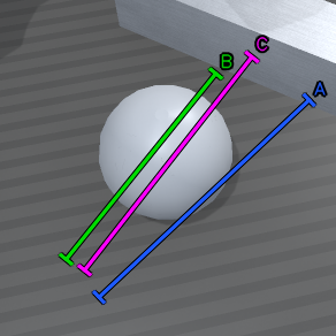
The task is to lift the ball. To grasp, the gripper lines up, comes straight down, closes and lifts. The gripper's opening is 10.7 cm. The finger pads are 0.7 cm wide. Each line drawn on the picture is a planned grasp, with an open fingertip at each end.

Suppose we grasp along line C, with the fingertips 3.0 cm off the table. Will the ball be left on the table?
No
